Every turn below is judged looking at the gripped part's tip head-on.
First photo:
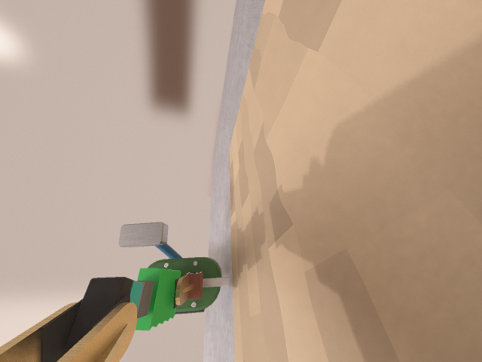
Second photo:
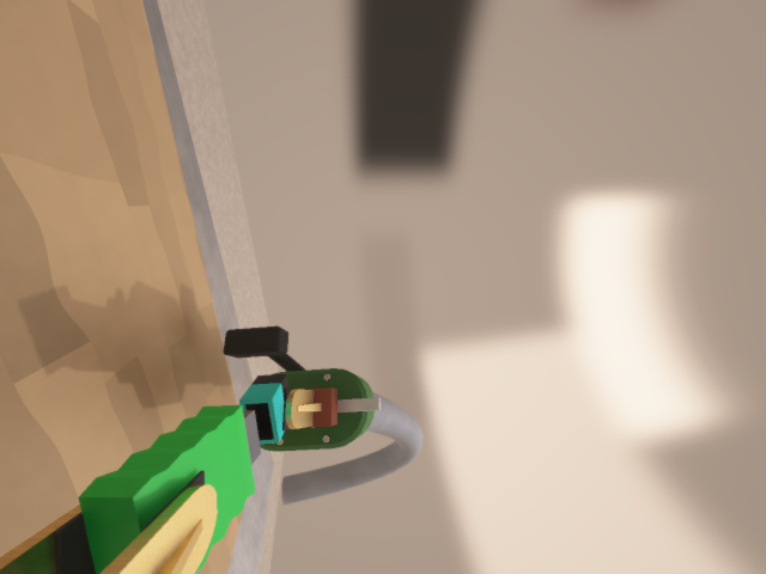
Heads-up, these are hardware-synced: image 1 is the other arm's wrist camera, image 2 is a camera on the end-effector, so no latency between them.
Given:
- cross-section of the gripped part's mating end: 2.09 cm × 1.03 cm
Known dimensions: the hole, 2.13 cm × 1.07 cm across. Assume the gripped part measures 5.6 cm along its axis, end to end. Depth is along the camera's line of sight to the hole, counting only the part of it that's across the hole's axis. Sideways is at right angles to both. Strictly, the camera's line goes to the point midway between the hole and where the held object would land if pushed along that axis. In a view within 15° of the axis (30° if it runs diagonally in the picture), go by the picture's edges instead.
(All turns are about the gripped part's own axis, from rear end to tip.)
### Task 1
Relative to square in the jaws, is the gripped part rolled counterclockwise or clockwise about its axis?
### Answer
Clockwise

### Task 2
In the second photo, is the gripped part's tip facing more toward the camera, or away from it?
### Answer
Away

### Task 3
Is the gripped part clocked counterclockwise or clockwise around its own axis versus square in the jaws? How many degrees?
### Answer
4° clockwise
